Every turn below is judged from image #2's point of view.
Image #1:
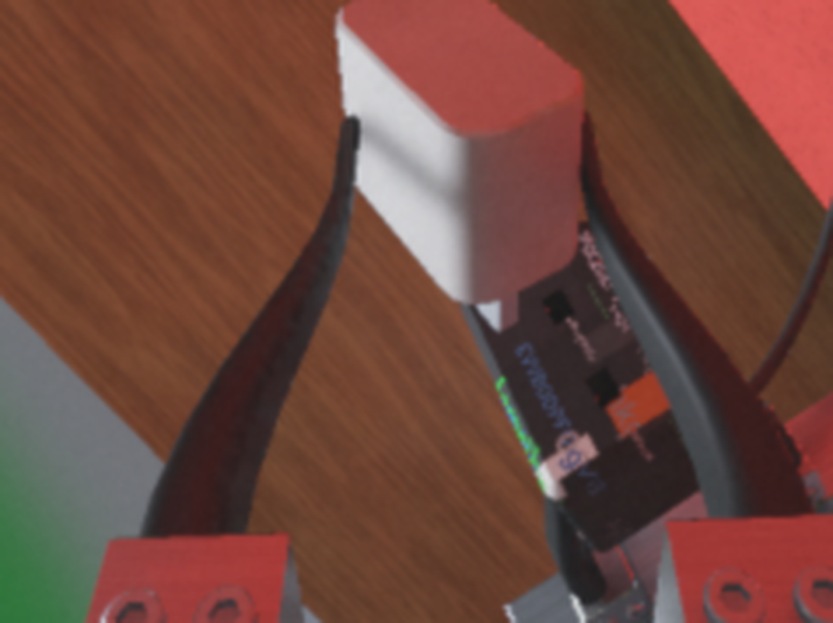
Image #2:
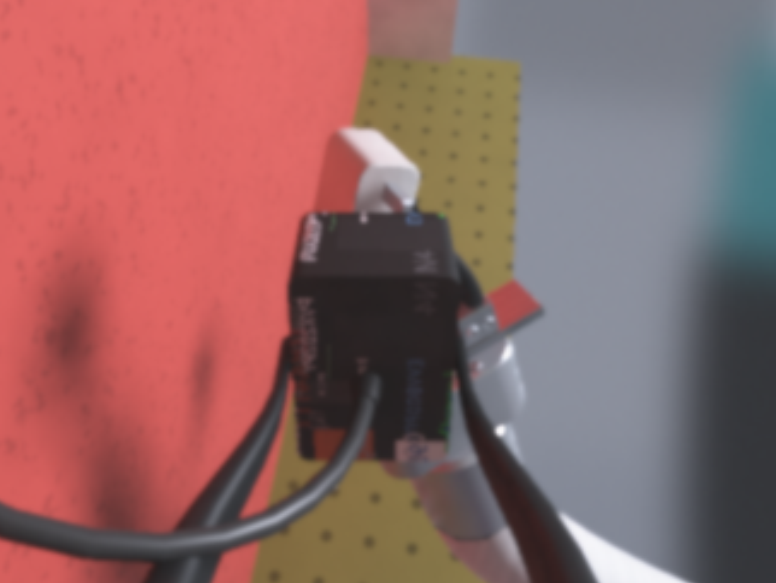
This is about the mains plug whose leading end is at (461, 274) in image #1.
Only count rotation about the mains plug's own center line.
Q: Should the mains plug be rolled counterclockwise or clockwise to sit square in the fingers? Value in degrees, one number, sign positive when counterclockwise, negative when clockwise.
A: +32
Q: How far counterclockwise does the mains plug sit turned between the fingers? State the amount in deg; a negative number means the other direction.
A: -32
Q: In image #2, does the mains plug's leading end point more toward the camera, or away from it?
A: toward
